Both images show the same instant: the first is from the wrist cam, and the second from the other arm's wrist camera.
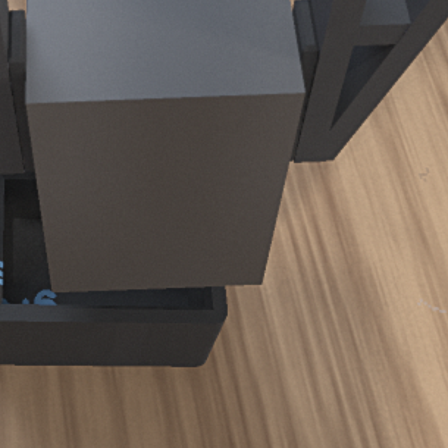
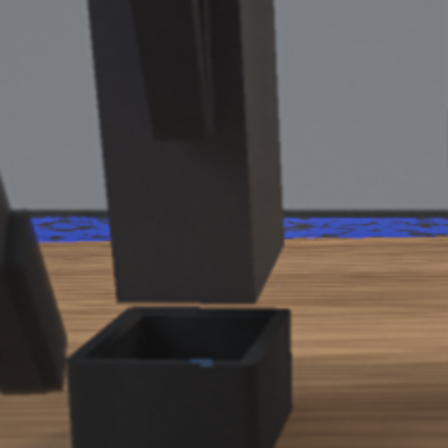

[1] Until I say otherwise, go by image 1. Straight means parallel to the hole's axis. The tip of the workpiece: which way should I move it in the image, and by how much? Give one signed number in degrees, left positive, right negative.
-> 6.9°

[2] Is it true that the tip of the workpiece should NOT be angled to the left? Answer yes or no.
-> no

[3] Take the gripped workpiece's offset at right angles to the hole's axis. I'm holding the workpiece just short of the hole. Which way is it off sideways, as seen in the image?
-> Right.

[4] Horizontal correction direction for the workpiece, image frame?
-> left

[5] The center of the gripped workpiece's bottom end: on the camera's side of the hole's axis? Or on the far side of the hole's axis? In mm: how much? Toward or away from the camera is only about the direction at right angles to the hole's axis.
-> 0.2 mm to the camera's side
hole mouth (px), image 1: [102, 238]
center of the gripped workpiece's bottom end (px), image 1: [153, 224]
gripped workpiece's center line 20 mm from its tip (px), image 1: [155, 150]
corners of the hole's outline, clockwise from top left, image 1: [4, 175], [195, 180], [206, 304], [1, 301]
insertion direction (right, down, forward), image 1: [-0.10, 0.54, 0.83]
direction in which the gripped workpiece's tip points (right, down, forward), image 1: [0.02, 0.55, 0.84]
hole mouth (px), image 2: [186, 332]
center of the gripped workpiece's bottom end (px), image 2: [205, 272]
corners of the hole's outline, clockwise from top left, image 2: [89, 356], [143, 310], [270, 311], [237, 359]
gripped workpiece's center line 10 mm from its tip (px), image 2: [201, 210]
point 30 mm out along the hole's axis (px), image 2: [178, 136]
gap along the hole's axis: 8.3 mm
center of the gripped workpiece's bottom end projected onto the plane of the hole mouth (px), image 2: [207, 323]
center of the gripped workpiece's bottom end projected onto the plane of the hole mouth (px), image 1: [145, 250]
